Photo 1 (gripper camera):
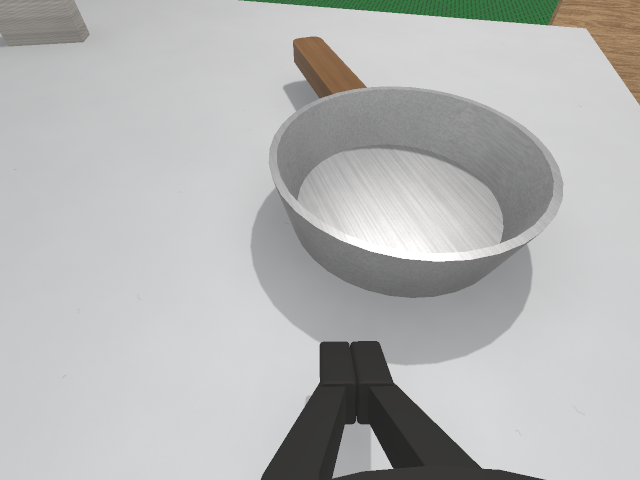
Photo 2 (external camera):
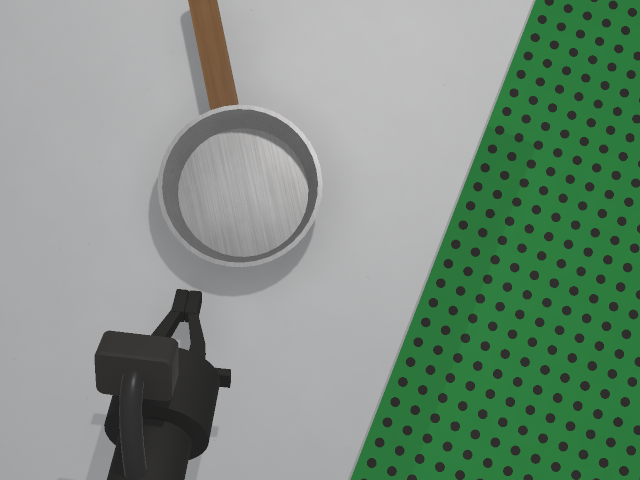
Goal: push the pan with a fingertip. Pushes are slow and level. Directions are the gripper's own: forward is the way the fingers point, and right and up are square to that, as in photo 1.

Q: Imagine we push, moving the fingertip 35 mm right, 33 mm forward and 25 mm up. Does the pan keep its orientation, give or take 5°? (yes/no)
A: no
